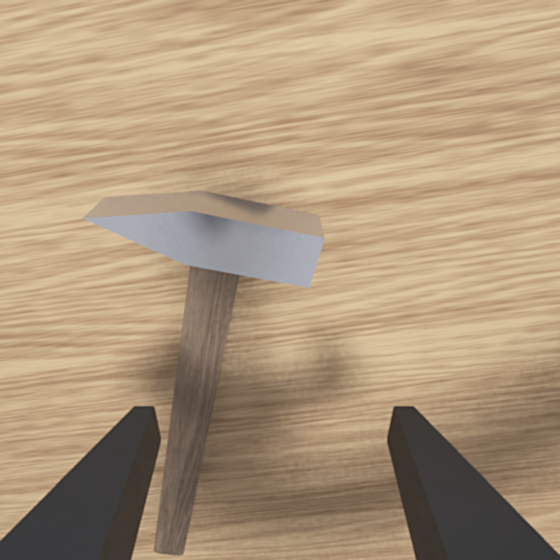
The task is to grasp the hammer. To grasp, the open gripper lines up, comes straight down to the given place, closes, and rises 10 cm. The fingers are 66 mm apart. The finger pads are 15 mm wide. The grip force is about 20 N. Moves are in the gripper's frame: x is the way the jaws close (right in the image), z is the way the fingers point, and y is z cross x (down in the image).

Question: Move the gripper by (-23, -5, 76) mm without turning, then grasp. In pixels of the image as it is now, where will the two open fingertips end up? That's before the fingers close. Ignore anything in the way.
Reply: (145, 272) and (297, 272)

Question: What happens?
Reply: A finger hits the hammer on the way in.
